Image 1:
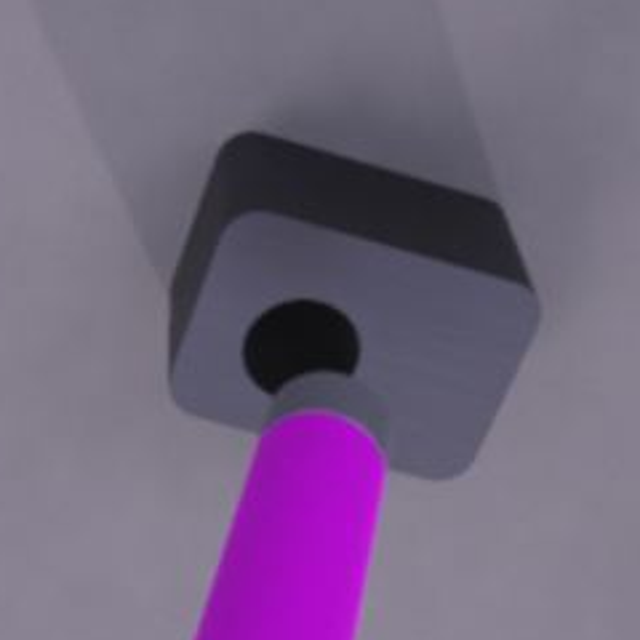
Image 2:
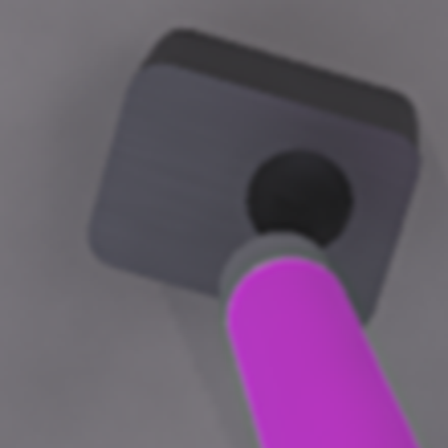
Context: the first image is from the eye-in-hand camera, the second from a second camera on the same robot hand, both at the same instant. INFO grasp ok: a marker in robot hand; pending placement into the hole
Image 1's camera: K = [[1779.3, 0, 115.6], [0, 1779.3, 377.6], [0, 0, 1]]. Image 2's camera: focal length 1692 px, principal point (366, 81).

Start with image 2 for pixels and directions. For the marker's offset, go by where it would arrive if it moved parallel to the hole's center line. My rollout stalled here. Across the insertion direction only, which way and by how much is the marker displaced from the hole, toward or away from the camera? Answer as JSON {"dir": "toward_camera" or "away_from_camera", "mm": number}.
{"dir": "away_from_camera", "mm": 4.9}
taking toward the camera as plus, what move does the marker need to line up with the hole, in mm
+4.9 mm
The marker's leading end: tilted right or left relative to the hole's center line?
Left
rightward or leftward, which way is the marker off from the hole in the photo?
leftward
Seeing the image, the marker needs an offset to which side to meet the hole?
The right
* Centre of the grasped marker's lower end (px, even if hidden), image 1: (329, 424)
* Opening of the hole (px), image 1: (301, 351)
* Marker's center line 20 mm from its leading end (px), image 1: (310, 500)
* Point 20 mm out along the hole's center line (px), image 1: (309, 418)
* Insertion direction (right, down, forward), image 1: [0.03, -0.50, 0.86]
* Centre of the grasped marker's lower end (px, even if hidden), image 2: (276, 286)
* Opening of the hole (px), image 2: (299, 201)
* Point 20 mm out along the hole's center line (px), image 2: (292, 238)
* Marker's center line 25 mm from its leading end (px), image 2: (300, 349)
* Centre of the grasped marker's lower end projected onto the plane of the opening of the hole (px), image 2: (288, 227)
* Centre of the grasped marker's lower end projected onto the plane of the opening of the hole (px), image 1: (315, 325)
